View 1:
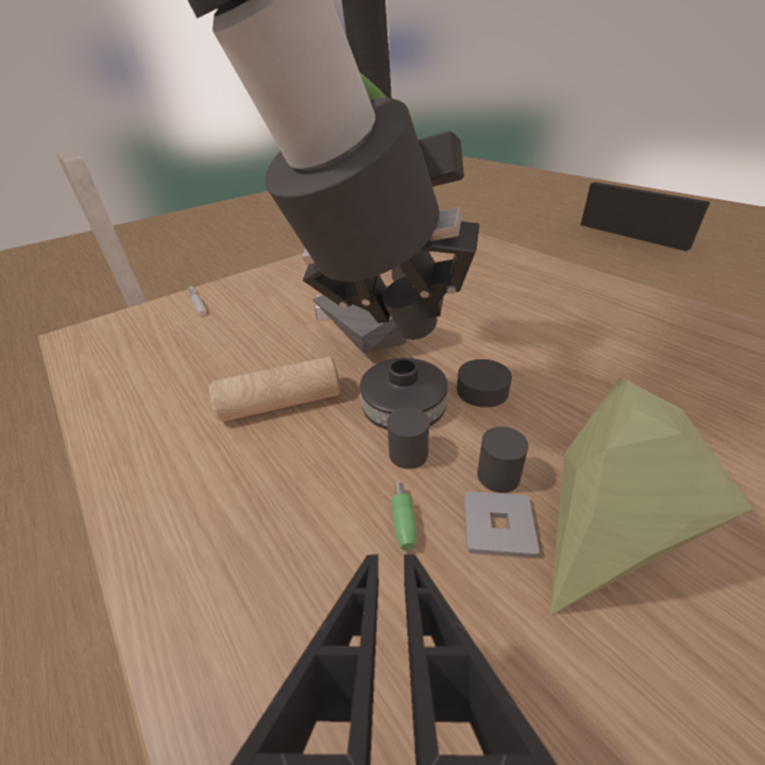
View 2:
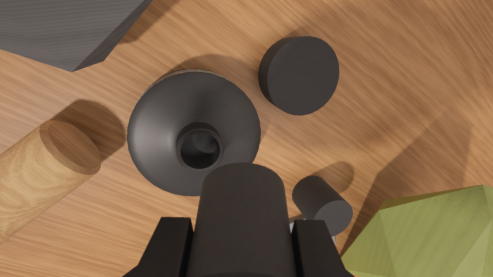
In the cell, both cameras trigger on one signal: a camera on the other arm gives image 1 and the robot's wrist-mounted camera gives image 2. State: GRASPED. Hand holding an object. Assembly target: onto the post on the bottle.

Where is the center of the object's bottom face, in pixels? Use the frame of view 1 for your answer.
(418, 324)

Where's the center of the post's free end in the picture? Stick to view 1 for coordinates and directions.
(403, 366)

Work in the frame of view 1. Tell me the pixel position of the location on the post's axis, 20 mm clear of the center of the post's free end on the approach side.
(402, 342)

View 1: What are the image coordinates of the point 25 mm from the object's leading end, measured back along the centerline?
(405, 297)

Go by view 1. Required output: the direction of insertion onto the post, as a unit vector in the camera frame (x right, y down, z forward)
[0.05, 0.78, 0.62]

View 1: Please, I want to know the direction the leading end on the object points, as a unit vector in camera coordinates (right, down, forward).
[0.37, 0.54, 0.75]

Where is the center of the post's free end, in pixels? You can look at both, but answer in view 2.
(200, 151)

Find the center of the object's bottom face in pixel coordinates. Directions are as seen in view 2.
(243, 190)

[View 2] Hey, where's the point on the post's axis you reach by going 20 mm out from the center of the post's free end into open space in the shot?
(205, 173)

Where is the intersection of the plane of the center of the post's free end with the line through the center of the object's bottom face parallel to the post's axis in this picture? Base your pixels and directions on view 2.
(224, 147)

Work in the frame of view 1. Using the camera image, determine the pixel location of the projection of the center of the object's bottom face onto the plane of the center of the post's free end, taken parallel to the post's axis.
(417, 368)

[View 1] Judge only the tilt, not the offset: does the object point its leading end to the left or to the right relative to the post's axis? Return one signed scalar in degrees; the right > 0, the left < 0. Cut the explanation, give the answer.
18

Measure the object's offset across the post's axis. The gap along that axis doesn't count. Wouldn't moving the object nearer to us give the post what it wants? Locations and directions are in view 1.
No

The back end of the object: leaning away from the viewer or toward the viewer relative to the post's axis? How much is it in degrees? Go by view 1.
Toward, 16°

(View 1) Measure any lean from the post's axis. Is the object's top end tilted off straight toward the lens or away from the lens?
Toward the lens, 16 degrees.

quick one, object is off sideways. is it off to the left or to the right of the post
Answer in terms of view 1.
to the right

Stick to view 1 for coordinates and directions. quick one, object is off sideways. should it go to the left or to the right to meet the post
to the left

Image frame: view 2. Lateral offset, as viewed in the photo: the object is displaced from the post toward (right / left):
Right

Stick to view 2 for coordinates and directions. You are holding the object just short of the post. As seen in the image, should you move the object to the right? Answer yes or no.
No
